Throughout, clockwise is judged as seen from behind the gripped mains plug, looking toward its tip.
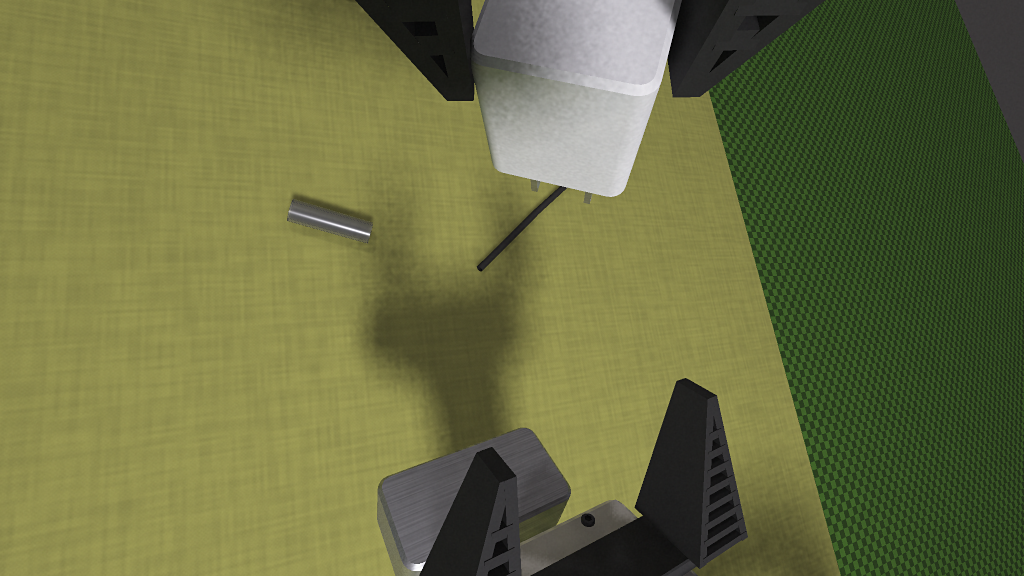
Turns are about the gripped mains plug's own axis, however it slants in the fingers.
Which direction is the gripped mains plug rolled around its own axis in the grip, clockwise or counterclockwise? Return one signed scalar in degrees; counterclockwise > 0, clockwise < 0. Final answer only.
-17
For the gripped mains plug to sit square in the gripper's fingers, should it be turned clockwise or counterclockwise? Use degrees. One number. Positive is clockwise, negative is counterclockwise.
-17
